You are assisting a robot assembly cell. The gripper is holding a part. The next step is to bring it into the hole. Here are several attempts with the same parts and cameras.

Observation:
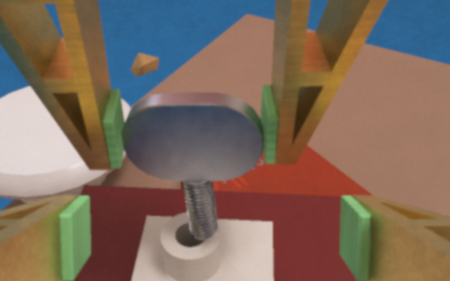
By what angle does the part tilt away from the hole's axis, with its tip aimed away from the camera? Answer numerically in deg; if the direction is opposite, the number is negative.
-1

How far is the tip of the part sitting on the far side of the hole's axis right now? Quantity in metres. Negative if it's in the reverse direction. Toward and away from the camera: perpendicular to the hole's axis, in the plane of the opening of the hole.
-0.0009

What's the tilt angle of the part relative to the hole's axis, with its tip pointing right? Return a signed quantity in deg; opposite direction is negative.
3

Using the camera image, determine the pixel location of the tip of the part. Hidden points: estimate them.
(204, 229)

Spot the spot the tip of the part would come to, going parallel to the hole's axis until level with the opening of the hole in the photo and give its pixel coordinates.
(204, 236)

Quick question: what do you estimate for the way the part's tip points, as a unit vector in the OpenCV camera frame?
[0.07, 0.80, 0.60]

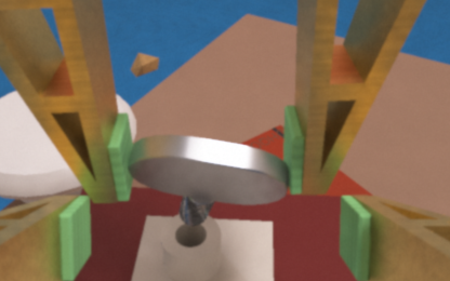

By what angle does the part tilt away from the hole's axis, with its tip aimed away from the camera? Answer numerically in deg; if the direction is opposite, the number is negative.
28

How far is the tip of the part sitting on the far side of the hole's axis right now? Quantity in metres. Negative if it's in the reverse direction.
-0.0010

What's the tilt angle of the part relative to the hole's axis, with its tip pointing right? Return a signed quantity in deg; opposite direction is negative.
-7

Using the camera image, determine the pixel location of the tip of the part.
(193, 212)

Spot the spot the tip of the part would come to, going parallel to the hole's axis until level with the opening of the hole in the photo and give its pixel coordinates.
(194, 237)

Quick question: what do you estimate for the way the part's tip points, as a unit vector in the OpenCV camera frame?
[-0.14, 0.42, 0.90]

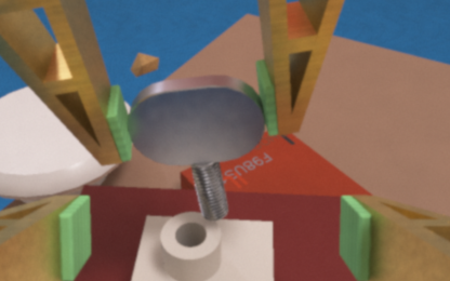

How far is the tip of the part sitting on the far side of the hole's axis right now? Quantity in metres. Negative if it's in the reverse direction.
0.0048

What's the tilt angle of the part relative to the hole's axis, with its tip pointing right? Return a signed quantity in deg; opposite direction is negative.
8

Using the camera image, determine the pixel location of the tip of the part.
(215, 211)

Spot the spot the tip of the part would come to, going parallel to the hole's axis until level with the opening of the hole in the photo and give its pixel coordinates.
(215, 220)

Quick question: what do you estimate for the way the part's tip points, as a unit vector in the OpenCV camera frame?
[0.14, 0.78, 0.61]

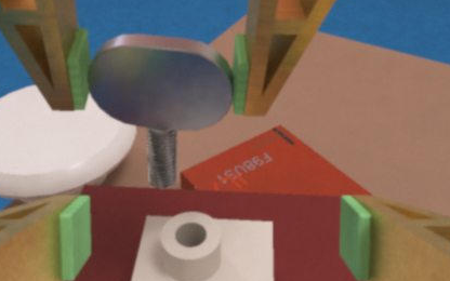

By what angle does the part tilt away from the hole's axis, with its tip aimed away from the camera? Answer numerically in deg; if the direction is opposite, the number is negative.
4

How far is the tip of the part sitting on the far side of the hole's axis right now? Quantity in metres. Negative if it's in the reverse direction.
0.0079

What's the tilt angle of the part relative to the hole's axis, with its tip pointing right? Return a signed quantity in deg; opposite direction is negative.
-4

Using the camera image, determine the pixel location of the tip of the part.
(162, 179)

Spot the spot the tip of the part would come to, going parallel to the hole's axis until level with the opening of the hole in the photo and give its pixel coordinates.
(166, 216)

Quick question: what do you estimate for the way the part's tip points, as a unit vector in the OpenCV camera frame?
[-0.06, 0.75, 0.66]

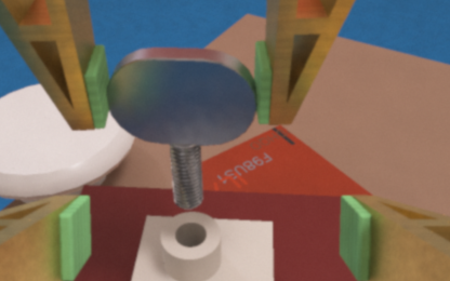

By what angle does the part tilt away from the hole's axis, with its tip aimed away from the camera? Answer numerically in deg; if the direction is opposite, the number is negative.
0

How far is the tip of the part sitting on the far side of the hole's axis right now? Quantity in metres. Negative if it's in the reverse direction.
0.0000

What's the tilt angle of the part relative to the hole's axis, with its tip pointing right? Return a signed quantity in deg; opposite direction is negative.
0

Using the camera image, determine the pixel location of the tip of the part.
(188, 199)

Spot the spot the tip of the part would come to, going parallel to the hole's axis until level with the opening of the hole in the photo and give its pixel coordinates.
(190, 234)

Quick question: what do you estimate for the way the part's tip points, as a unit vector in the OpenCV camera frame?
[0.01, 0.79, 0.61]

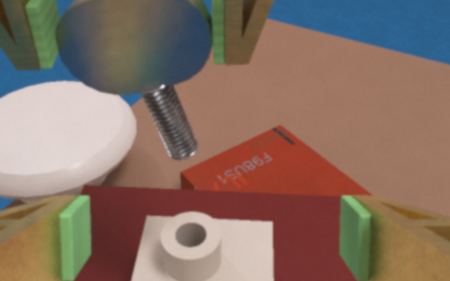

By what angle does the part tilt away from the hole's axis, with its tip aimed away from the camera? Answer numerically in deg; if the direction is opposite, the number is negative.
-2

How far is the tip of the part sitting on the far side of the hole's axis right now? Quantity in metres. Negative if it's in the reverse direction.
0.0023

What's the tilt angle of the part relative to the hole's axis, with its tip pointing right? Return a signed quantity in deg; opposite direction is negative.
16

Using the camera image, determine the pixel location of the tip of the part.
(184, 150)

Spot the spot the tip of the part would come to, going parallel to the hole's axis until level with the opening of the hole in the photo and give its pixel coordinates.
(189, 228)

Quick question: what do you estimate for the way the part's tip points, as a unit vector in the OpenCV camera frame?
[0.29, 0.76, 0.58]

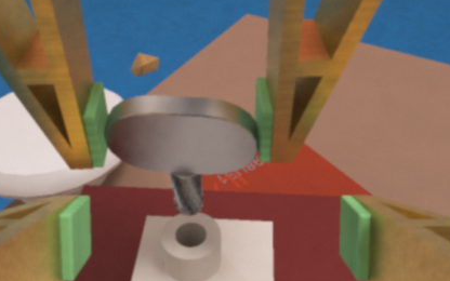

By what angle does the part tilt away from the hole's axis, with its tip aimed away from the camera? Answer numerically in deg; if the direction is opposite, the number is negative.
17

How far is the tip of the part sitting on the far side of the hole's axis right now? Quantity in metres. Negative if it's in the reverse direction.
0.0022

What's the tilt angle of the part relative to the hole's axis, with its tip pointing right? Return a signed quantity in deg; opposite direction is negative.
1

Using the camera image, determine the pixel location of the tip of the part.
(189, 203)

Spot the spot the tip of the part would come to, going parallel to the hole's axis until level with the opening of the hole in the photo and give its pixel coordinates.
(190, 228)

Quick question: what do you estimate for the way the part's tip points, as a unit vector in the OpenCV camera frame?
[0.01, 0.58, 0.81]

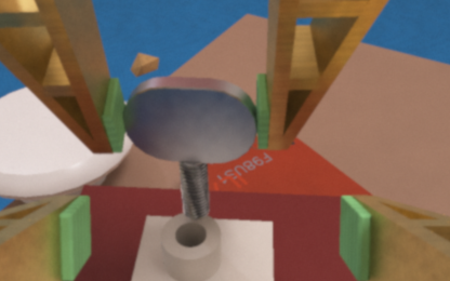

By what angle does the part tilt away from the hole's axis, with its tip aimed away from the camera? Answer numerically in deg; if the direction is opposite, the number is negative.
0

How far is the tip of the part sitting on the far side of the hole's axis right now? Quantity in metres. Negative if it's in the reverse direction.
0.0071

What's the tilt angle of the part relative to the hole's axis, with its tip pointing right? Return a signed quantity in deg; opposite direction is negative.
1

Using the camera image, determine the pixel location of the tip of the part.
(196, 210)

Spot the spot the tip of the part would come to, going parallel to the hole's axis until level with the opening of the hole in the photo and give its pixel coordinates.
(196, 215)

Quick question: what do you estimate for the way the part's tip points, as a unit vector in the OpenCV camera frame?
[0.03, 0.79, 0.61]
